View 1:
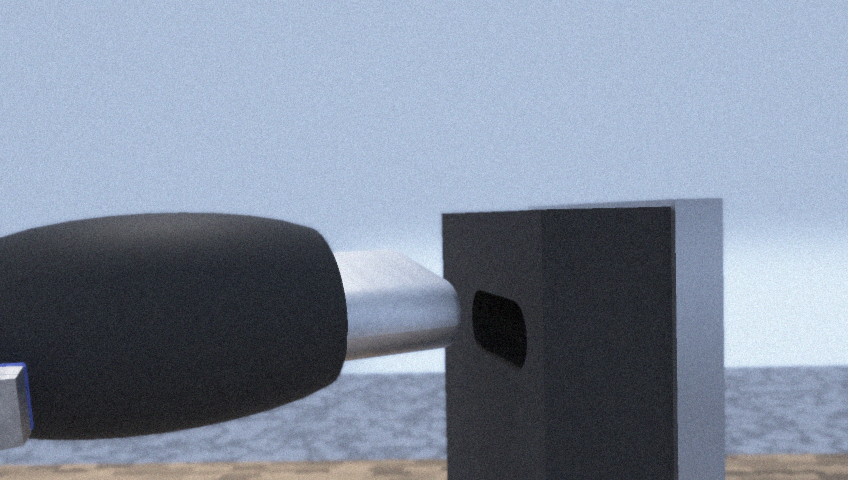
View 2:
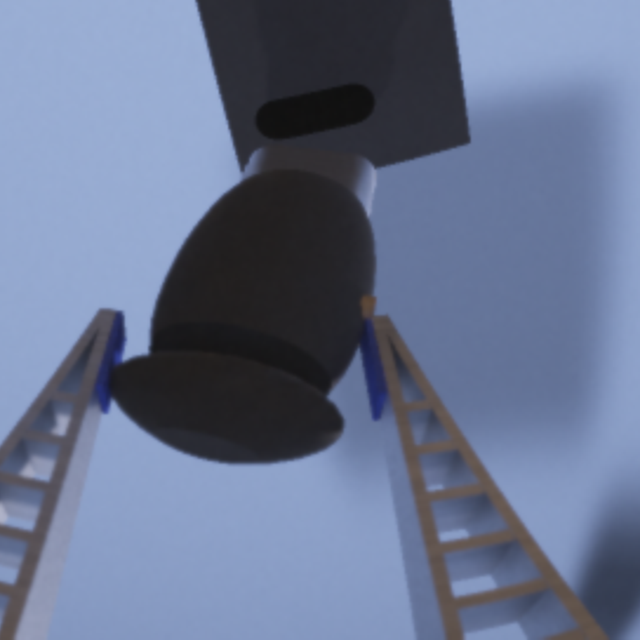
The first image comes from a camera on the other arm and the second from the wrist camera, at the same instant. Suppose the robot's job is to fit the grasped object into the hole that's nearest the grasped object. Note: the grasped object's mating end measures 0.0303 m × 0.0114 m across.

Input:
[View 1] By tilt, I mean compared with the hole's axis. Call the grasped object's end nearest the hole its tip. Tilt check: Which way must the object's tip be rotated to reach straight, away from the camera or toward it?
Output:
The tip must be rotated 14° toward the camera.
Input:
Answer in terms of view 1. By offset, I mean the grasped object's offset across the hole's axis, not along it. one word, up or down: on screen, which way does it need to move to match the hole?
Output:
down
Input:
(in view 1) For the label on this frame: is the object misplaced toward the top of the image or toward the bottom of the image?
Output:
Top
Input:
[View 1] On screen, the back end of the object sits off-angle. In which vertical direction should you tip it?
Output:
Up
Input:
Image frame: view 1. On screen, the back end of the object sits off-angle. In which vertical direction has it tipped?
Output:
Down
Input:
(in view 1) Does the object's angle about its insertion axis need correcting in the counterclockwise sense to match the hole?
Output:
Yes.
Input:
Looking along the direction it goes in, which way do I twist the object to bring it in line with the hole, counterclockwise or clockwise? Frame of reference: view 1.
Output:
Twist it 13° counterclockwise.
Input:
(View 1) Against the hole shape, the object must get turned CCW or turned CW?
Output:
CCW
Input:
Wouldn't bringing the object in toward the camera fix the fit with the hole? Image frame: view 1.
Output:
No
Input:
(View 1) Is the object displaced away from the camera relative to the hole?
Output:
No
